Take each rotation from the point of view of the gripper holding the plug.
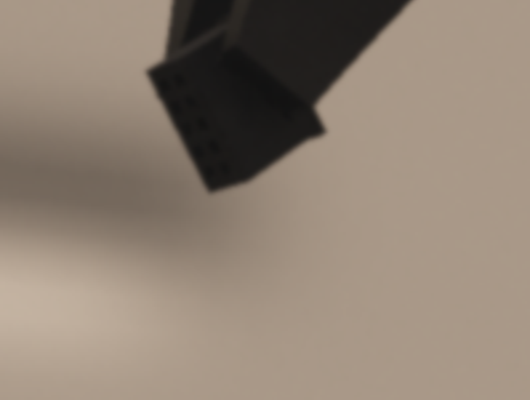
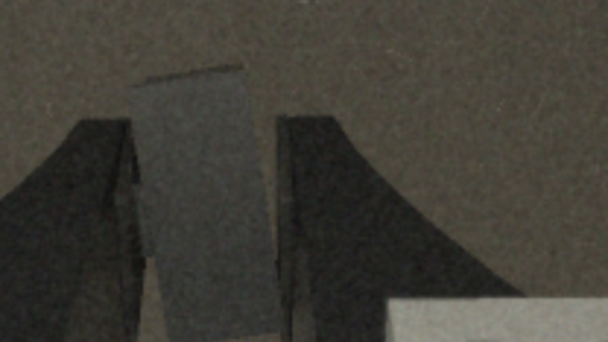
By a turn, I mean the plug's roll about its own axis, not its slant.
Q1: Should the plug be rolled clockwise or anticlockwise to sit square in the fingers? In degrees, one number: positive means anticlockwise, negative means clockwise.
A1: -8.3

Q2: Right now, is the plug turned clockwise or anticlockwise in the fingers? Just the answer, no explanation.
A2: Anticlockwise
